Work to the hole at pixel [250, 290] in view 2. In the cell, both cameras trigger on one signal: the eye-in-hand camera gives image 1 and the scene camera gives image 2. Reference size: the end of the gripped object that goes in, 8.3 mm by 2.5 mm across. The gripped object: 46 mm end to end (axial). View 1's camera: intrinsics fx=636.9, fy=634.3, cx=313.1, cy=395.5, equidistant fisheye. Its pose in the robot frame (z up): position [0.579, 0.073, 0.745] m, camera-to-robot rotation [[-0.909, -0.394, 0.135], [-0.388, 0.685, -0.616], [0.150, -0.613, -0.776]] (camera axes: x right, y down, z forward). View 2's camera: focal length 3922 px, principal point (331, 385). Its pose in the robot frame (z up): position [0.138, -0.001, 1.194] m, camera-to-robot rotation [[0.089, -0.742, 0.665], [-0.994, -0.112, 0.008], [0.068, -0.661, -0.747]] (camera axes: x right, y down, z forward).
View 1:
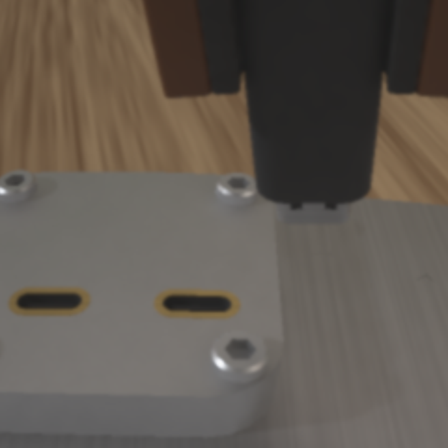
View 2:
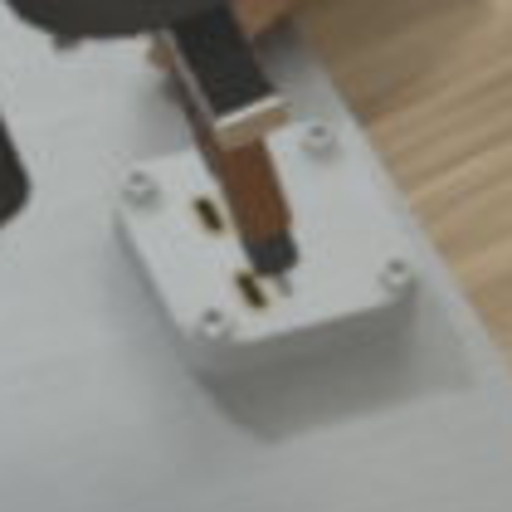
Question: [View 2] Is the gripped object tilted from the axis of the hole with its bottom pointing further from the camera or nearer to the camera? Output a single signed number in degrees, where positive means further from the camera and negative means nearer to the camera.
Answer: -2

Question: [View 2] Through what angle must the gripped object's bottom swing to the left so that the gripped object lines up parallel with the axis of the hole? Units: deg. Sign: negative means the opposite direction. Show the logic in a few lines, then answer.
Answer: Bottom at (281, 283)
10 mm back along its center line: (267, 242)
If it were straight, that would be at (285, 243)
The difference has a component of 18.3 px to the left
At about 5.9 px/mm, that's 18.3 / 5.9 = 3.1 mm
Its back end leans asin(3.1 / 10) = 18° that way, so its bottom points to the right
Final answer: 18

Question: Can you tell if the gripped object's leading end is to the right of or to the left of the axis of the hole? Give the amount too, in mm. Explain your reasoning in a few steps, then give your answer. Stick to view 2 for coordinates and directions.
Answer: Bottom at (281, 283), hole at (250, 290)
Gap along the axis ≈ 15.0 mm
Pushed straight in, it lands at (276, 342)
Its miss has a component of 30.0 px to the right
Scale that way ≈ 5.71 px/mm
Offset = 30.0 / 5.71 = 5.3 mm
Final answer: 5.3 mm right

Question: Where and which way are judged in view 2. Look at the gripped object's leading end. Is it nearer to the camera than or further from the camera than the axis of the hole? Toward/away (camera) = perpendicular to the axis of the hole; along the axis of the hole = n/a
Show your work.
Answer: View 2: bottom at (281, 283), hole at (250, 290)
View 1: bottom at (313, 216), hole at (197, 303)
Let g be the gap along the axis, d the offset away from view 2's camera, and s the offset to the right in view 2
s ≈ 5.3 mm
In view 2 it looks 1.7 mm out along the axis: 0.68 g + 0.73 d = 1.7
In view 1 it looks 12.8 mm across the axis (right is positive): -0.89 d + 0.45 s = 12.8
Solving: g = 15.1 mm, d = -11.7 mm
Final answer: nearer
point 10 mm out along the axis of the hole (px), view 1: (199, 242)
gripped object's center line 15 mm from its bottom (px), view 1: (313, 120)
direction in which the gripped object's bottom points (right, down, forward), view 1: [0.00, 0.38, 0.93]
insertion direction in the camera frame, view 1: [-0.15, 0.61, 0.78]
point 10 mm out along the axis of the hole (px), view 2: (253, 251)
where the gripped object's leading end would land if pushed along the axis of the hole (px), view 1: (296, 309)
